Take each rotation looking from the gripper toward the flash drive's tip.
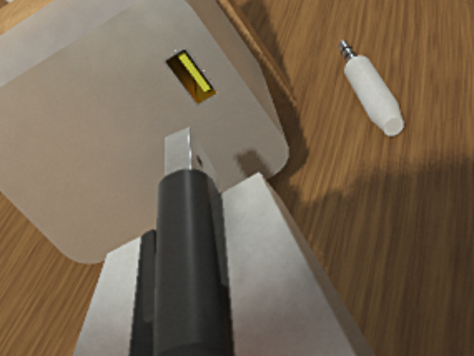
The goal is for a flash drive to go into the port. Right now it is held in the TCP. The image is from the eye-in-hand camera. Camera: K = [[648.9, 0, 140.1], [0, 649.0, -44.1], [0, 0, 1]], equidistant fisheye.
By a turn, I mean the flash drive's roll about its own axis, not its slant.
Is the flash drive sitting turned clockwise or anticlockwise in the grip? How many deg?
8.8° clockwise

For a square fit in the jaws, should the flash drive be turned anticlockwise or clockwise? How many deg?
8.8° anticlockwise
